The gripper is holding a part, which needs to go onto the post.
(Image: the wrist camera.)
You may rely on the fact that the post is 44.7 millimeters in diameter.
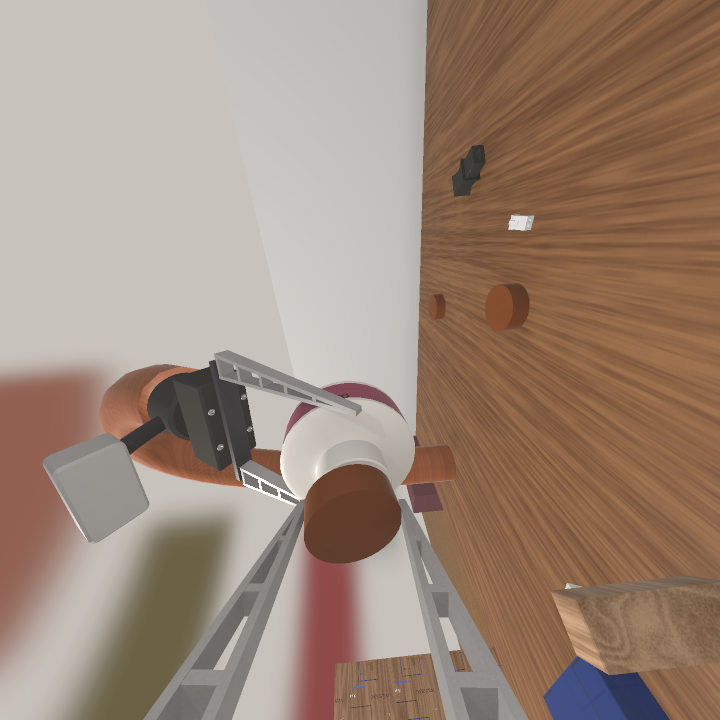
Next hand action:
Tilt the part's back end 4° left, pivoting on its leading end. Shift the part 4 mm right and 1 mm away from the camera. Then slide it straight on.
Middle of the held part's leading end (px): (349, 499)
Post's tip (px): (355, 490)
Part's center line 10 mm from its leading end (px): (352, 516)
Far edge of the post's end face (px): (359, 516)
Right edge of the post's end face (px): (391, 483)
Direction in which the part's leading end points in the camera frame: [-0.22, -0.33, 0.92]
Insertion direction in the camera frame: [-0.15, -0.32, 0.93]
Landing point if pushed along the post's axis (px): (348, 490)
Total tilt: 4°
